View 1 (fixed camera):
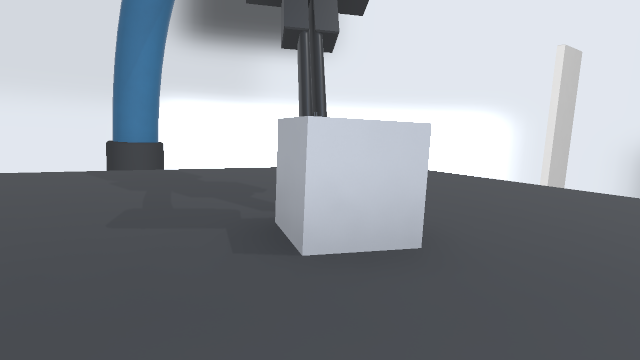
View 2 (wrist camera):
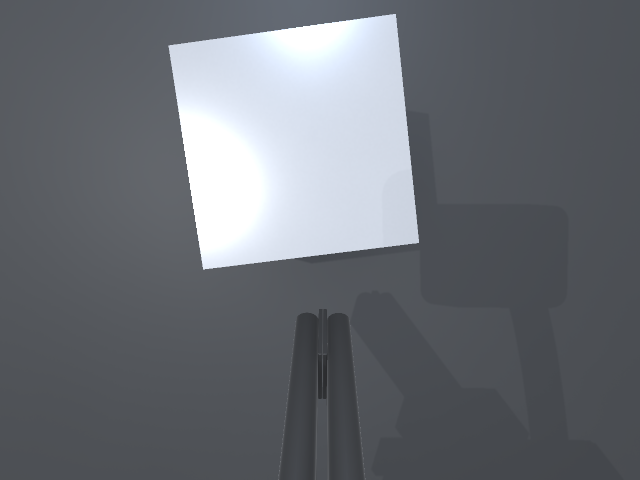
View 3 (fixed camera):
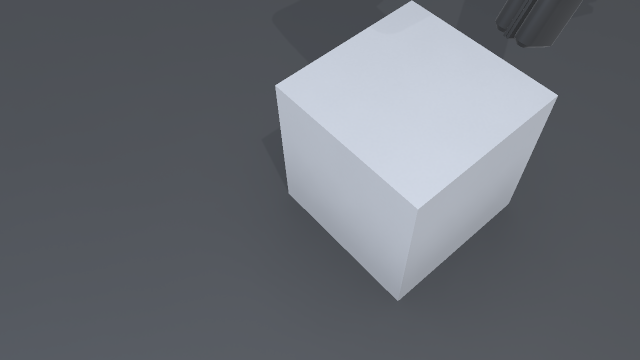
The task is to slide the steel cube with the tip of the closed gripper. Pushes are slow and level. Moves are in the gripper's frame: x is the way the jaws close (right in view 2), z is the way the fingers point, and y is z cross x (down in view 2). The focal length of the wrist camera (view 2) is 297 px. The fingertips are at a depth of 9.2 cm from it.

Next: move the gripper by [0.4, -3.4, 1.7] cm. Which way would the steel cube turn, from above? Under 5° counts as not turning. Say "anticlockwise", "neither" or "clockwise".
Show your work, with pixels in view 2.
The push goes from [322, 331] to [336, 208].
In view 2, it goes mostly up.
The center of mass is at [303, 165]. Projected to the push's height, it's at [299, 156].
The push's line passes right of the center of mass.
Pushing up, right of the center of mass, turns it counterclockwise.
Answer: anticlockwise
